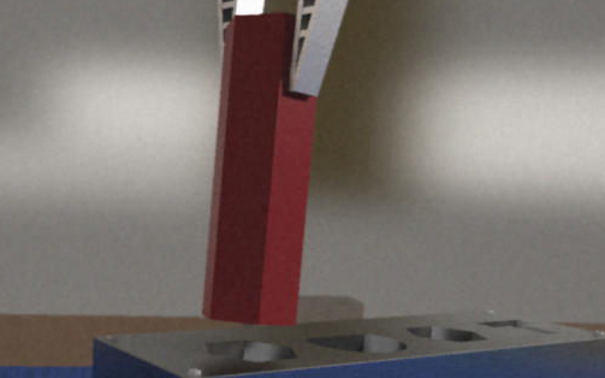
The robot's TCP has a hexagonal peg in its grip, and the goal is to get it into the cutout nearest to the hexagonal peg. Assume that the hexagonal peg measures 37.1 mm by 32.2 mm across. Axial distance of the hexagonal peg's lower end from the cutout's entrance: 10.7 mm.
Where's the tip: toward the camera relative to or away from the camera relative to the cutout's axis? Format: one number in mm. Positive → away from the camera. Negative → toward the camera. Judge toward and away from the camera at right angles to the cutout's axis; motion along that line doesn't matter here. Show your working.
Tip at (247, 319), cutout at (250, 350)
Gap along the axis ≈ 10.7 mm
Pushed straight in, it lands at (246, 347)
Its miss has a component of 2.6 px away from the camera
Scale that way ≈ 0.55 px/mm
Offset = 2.6 / 0.55 = 4.7 mm
Final answer: 4.7

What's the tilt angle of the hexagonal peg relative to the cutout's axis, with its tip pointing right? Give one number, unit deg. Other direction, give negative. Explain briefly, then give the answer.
Tip at (247, 319)
50 mm back along its center line: (259, 186)
If it were straight, that would be at (256, 186)
The difference has a component of 3.1 px right
At about 2.72 px/mm, that's 3.1 / 2.72 = 1.1 mm
Its rear end leans asin(1.1 / 50) = 1° that way, so its tip points left
Final answer: -1

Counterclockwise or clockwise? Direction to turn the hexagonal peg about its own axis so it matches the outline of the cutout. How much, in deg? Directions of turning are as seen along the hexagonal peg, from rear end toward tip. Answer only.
5° clockwise

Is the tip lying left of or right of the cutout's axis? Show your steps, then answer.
Tip at (247, 319), cutout at (250, 350)
Gap along the axis ≈ 10.7 mm
Pushed straight in, it lands at (246, 347)
Its miss has a component of 4.6 px left
Scale that way ≈ 2.68 px/mm
Offset = 4.6 / 2.68 = 1.7 mm
Final answer: Left

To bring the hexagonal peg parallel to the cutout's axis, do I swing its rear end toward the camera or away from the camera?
Toward

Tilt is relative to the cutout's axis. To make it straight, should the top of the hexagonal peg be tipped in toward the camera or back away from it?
It should be tipped 5 degrees in toward the camera.

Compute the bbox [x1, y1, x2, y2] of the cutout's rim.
[205, 340, 297, 361]

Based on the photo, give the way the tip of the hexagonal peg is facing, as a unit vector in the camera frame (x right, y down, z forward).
[-0.08, 0.99, 0.07]

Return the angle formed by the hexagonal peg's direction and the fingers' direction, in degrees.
3

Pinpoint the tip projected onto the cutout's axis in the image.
(252, 322)
